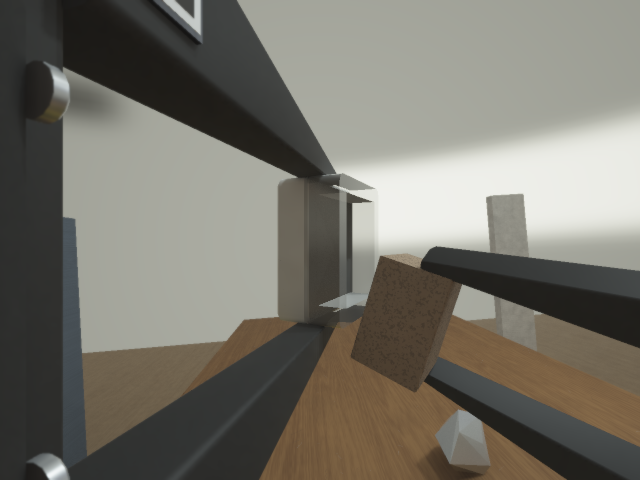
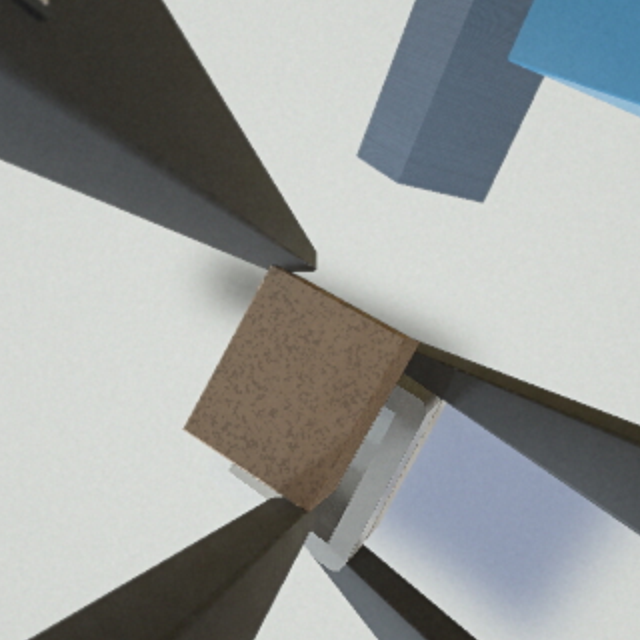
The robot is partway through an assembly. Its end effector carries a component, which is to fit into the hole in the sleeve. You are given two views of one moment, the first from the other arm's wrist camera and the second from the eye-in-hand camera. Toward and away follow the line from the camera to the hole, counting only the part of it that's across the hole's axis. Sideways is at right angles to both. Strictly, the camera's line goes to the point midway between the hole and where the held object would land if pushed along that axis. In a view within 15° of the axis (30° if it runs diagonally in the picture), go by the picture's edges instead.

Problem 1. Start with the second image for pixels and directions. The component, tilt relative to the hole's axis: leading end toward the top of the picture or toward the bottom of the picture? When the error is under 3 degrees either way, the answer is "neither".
Down

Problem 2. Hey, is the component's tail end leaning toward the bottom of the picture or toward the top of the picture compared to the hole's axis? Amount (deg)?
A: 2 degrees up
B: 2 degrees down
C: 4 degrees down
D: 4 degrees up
D

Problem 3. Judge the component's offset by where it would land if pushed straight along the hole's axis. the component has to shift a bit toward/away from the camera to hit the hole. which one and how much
away, 18.5 mm

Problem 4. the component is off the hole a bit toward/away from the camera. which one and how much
toward, 18.5 mm

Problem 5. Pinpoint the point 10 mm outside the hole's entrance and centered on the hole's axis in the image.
(287, 457)

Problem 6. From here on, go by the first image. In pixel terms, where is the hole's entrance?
(362, 249)

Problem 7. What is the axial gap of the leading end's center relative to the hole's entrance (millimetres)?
7.5 mm

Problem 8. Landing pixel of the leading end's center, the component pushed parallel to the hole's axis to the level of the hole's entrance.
(363, 299)

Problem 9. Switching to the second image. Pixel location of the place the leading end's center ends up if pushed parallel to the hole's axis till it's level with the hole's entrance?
(332, 375)

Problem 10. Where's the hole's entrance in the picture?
(305, 444)

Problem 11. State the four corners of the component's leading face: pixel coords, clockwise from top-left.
(305, 281), (416, 343), (334, 486), (230, 419)

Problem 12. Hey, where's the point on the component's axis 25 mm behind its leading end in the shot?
(291, 385)

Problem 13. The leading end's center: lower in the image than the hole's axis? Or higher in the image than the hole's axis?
Higher

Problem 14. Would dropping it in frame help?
Yes

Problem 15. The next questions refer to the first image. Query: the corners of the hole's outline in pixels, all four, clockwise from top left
(346, 192), (374, 202), (374, 294), (346, 308)

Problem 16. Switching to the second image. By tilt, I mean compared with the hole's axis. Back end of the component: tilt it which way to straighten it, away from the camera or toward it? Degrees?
Away from the camera, 17°

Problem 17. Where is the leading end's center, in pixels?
(320, 382)

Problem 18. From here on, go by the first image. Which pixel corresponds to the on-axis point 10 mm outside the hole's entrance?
(384, 249)

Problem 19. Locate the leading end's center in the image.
(379, 300)

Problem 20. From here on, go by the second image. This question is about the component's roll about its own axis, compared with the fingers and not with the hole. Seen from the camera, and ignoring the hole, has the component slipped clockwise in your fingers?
Yes

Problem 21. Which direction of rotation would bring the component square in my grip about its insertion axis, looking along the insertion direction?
Counterclockwise

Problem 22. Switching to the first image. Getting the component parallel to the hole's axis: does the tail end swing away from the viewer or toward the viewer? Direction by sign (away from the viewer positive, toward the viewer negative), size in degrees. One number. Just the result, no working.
3

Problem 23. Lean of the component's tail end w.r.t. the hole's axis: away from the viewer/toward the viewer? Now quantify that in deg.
Toward, 3 degrees
